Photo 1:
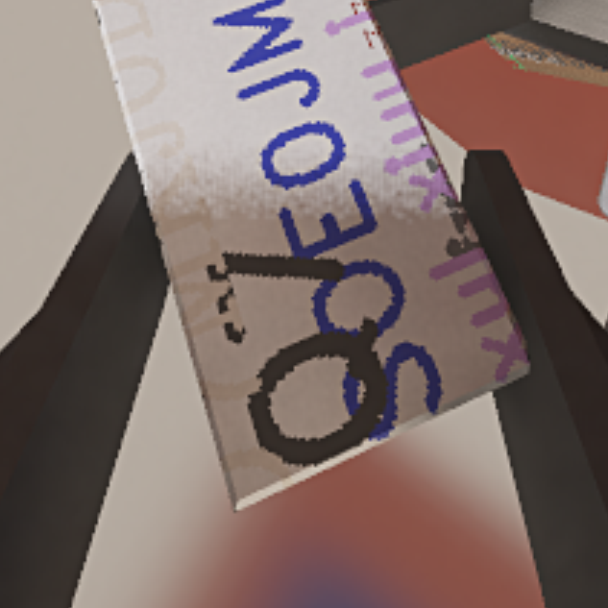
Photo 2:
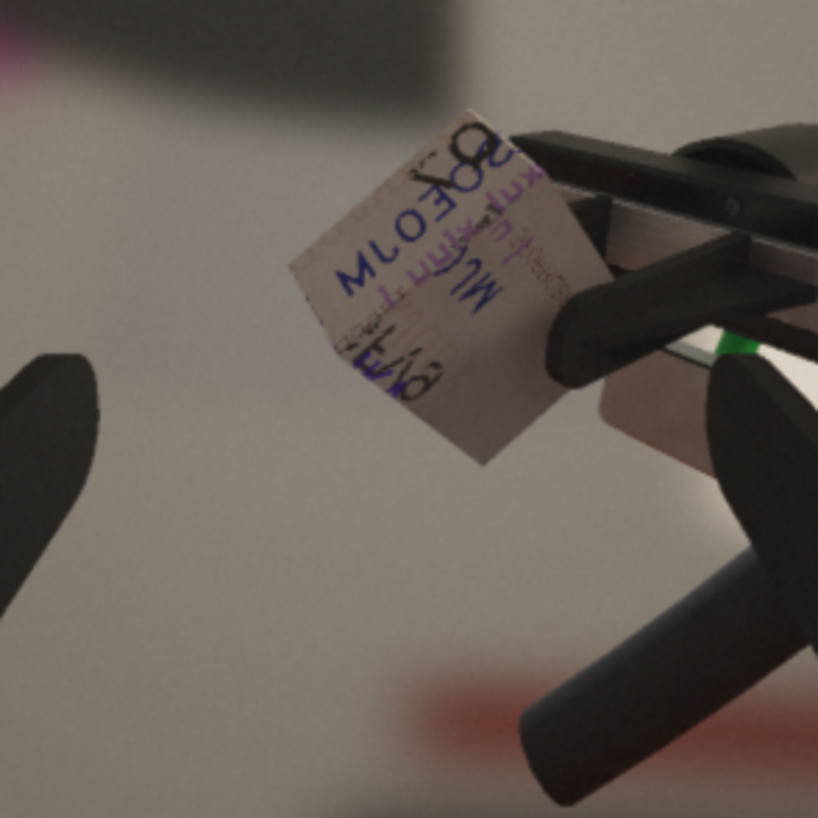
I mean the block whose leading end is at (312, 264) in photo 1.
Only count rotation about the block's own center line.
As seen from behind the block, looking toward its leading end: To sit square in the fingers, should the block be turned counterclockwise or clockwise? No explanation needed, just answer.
Clockwise
